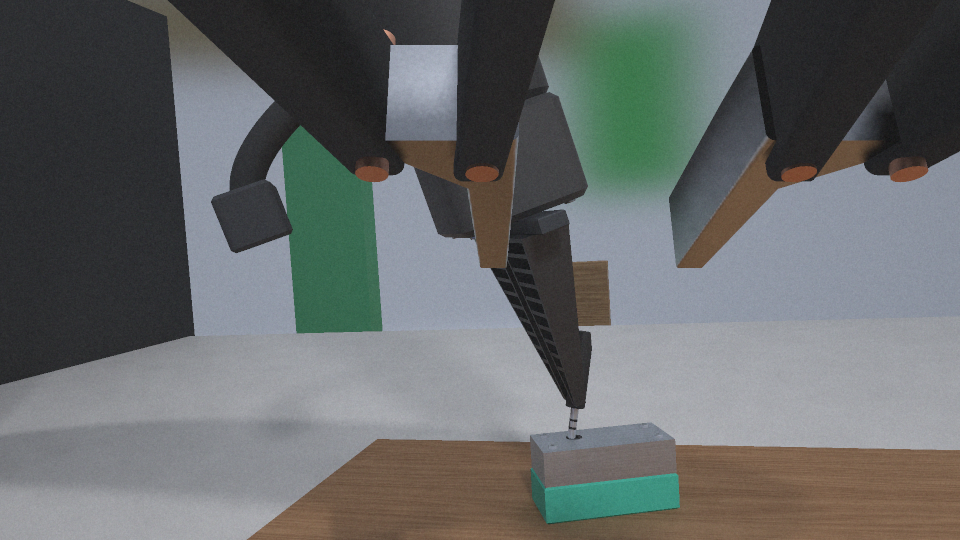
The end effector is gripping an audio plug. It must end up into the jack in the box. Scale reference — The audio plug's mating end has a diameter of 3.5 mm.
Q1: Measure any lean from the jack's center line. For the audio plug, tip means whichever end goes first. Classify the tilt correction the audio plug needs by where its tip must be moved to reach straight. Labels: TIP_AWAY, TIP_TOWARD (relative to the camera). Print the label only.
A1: TIP_AWAY

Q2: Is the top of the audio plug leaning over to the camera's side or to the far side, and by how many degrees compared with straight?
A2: To the far side, 3 degrees.

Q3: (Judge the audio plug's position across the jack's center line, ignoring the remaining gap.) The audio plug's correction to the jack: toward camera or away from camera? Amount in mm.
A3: Away from camera, 7 mm.

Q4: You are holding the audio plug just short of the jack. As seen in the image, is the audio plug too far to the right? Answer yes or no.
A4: No

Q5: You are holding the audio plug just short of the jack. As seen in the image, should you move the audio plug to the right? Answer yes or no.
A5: Yes

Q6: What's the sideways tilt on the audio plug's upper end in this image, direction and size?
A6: Right, 10°

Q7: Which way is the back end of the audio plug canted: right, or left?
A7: It's canted right.

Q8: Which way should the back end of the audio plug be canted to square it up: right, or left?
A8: It should be canted left.
